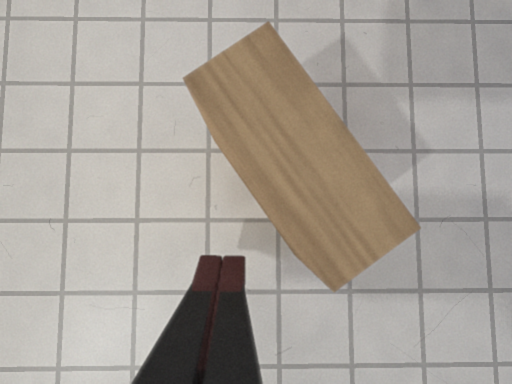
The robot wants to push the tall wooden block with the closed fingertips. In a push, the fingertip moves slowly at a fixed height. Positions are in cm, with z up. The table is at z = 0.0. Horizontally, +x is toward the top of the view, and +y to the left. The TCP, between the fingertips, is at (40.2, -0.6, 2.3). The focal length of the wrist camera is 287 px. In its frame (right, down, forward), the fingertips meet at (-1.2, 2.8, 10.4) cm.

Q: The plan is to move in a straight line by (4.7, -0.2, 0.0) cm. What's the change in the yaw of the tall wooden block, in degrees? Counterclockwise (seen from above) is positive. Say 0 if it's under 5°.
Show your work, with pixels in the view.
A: The push goes from (223, 268) to (228, 141).
In the view, it goes mostly up.
The center of mass is at (285, 171). Projected to the push's height, it's at (282, 174).
The push's line passes left of the center of mass.
Pushing up, left of the center of mass, turns it clockwise.
Answer: -18
